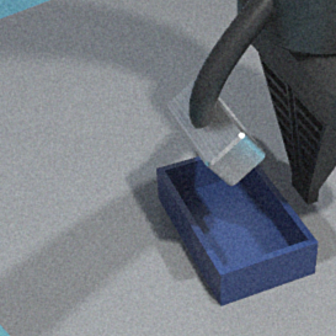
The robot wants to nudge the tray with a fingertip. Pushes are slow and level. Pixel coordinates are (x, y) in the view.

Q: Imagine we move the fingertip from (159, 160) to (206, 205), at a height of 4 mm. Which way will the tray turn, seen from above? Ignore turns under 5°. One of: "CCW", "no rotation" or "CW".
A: no rotation
